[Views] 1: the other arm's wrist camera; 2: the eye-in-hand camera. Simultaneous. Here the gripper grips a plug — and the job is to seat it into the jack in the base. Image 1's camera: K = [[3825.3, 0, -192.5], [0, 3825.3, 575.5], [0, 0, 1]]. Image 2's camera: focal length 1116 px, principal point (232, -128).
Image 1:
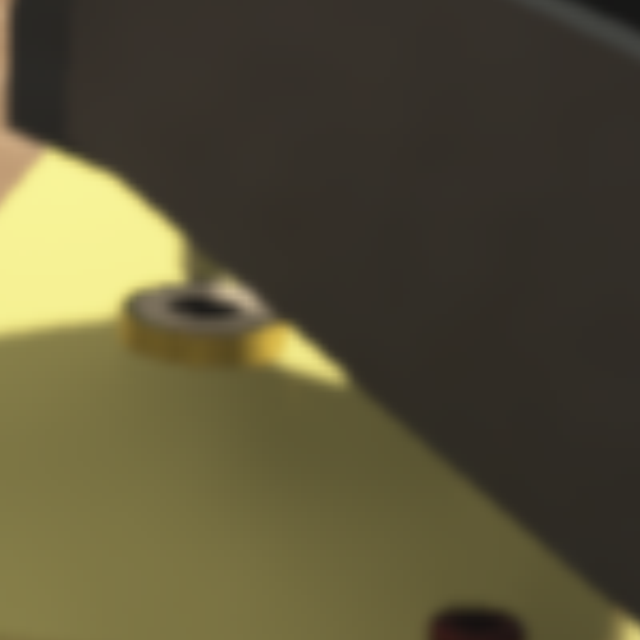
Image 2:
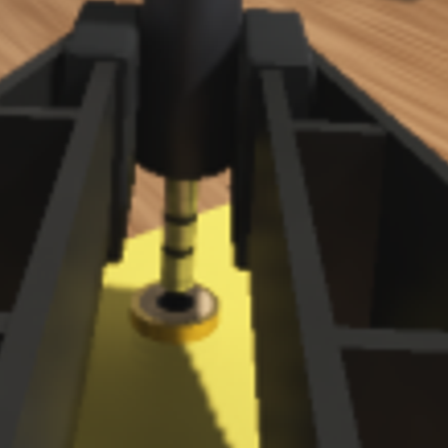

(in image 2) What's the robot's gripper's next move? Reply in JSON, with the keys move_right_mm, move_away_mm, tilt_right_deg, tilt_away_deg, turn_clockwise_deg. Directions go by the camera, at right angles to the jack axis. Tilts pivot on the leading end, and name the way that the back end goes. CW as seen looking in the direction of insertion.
{"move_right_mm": 0.0, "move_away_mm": 0.1, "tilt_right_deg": 0, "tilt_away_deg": 0, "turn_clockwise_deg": 0}
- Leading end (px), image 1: (207, 279)
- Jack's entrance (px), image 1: (204, 307)
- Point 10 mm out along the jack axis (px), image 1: (216, 130)
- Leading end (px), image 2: (176, 287)
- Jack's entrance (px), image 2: (175, 302)
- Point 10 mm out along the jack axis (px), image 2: (180, 211)
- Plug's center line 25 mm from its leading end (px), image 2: (189, 54)
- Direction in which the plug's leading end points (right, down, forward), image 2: [-0.06, 0.99, 0.16]
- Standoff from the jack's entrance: 1.7 mm
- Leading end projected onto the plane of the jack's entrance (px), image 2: (175, 302)
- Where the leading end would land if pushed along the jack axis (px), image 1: (205, 308)
